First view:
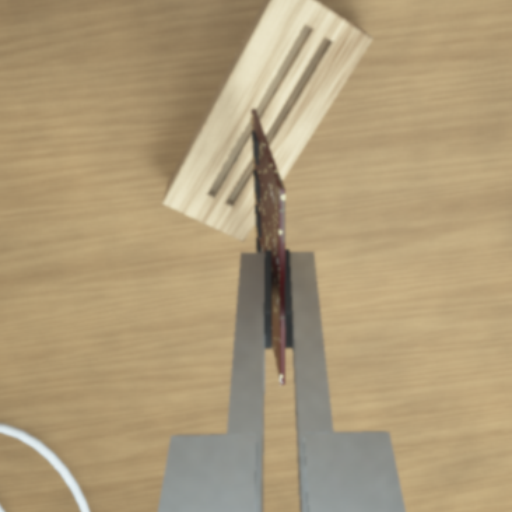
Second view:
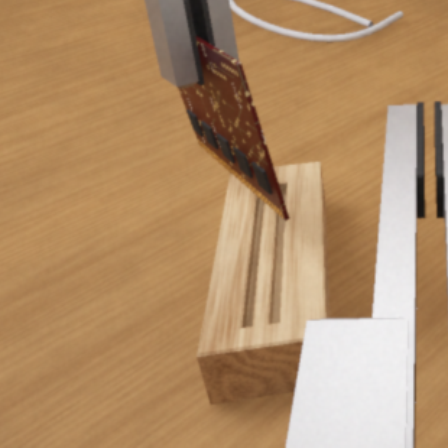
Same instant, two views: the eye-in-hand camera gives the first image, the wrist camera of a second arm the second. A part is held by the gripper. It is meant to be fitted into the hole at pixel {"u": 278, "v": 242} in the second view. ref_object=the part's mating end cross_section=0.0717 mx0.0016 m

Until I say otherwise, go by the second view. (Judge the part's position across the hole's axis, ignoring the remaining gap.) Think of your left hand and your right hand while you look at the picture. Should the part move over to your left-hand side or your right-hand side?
It should move over to the right-hand side.
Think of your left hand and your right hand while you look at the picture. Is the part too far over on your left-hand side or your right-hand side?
It's too far over on the left-hand side.
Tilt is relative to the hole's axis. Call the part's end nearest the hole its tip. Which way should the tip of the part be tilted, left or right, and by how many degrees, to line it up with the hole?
Left, 6.3 degrees
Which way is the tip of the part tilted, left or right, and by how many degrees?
Right, 6.3 degrees
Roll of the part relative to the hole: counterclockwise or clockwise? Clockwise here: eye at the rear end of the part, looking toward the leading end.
Counterclockwise
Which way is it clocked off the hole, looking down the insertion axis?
Counterclockwise
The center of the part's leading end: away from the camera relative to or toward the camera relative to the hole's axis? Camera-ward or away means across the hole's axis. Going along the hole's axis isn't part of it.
Away
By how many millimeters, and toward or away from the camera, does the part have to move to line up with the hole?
27 mm toward the camera.
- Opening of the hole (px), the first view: (256, 117)
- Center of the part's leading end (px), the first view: (256, 200)
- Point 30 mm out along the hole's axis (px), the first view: (258, 146)
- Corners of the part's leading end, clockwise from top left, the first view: (250, 112), (255, 112), (260, 273), (257, 273)
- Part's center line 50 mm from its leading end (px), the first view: (277, 279)
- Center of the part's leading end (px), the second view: (240, 179)
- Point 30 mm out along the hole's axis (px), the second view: (266, 173)
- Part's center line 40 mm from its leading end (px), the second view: (208, 86)
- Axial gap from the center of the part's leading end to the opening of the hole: 12 mm
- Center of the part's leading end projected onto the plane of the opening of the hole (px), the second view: (245, 204)
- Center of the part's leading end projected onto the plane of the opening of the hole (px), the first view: (255, 187)
